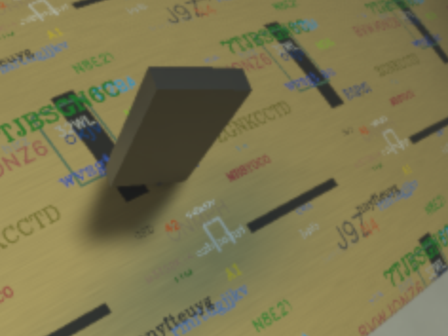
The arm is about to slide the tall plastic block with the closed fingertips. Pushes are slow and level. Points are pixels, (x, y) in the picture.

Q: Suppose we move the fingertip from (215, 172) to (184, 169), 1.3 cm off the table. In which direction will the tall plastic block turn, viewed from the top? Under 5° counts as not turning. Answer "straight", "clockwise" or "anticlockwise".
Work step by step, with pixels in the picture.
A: In the picture, it goes mostly left.
The center of mass is at (170, 132). Projected to the push's height, it's at (151, 164).
The push's line passes through the center of mass.
Pushing left, through the center of mass, slides it with almost no turn.
Answer: straight
